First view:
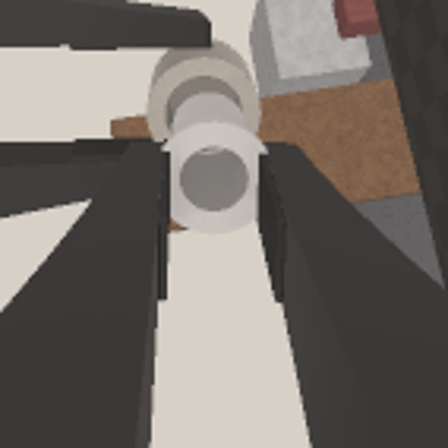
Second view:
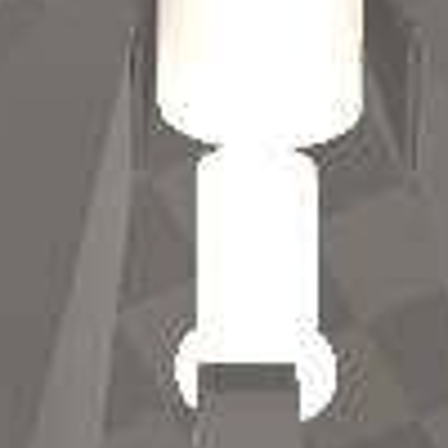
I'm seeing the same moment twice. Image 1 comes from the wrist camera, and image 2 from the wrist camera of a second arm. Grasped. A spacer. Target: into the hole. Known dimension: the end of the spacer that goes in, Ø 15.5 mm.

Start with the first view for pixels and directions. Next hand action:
It's lined up and straight, so guide it straight in.
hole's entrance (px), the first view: x=203, y=113
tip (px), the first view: x=208, y=127
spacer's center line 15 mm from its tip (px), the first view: x=211, y=152
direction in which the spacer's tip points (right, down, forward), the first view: [-0.01, -0.21, 0.98]
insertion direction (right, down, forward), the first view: [-0.01, -0.20, 0.98]
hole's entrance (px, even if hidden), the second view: x=259, y=106
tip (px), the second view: x=257, y=169
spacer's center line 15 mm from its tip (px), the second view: x=256, y=278
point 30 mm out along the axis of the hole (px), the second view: x=259, y=327
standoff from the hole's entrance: 9 mm
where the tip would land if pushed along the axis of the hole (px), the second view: x=257, y=104
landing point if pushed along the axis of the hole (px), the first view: x=207, y=115
